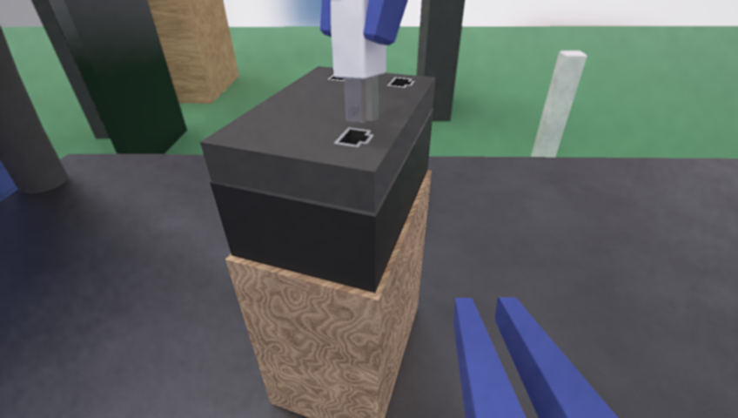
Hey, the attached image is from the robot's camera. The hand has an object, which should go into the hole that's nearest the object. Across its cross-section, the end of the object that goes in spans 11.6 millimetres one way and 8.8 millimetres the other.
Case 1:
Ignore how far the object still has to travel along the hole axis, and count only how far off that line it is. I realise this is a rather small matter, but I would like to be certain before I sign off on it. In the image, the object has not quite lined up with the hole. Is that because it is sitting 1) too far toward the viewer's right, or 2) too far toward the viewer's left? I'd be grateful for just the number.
1

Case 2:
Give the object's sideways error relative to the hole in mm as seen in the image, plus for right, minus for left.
+3.4 mm

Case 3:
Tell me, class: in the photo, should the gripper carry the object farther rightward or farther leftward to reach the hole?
It should carry it farther leftward.

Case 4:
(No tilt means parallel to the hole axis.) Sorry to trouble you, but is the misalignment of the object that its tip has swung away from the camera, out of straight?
No
